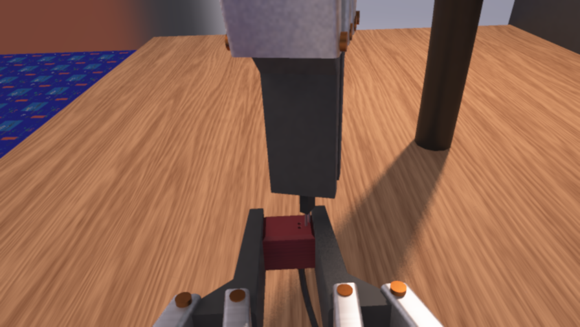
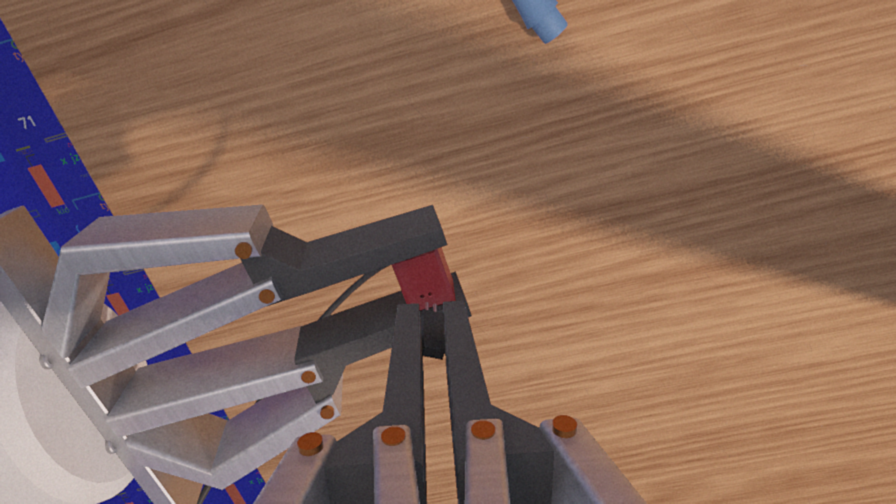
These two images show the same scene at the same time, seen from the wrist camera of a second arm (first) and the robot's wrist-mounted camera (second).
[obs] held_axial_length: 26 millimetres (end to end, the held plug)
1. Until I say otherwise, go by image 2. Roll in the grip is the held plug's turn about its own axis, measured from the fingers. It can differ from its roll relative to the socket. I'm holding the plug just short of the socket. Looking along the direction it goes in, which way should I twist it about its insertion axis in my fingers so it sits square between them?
Counterclockwise

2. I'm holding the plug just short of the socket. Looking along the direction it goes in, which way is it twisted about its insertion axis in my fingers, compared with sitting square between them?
Clockwise

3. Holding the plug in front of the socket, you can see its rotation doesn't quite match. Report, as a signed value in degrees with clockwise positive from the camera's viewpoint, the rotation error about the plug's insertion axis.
+32 degrees

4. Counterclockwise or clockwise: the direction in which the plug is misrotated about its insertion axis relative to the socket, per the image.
clockwise

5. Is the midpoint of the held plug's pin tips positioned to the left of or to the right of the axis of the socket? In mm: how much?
right, 1.3 mm

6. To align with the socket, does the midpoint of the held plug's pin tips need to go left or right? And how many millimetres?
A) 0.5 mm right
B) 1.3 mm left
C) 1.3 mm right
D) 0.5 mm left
B

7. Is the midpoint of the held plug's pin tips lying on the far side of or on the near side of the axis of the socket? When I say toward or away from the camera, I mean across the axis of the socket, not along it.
far side
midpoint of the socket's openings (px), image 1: (299, 225)
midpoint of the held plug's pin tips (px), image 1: (307, 223)
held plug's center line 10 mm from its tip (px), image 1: (307, 202)
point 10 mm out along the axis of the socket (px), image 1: (298, 204)
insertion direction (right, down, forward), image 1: [0.04, 0.88, 0.47]
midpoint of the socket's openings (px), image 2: (426, 295)
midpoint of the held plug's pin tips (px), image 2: (430, 304)
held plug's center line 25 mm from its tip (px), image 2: (433, 351)
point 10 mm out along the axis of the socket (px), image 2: (426, 312)
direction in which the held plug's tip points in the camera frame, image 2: [-0.06, -0.43, 0.90]
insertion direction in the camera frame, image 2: [-0.06, -0.42, 0.91]
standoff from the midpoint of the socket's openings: 0.3 mm
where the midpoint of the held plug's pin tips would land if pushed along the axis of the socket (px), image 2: (430, 303)
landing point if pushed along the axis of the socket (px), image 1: (307, 224)
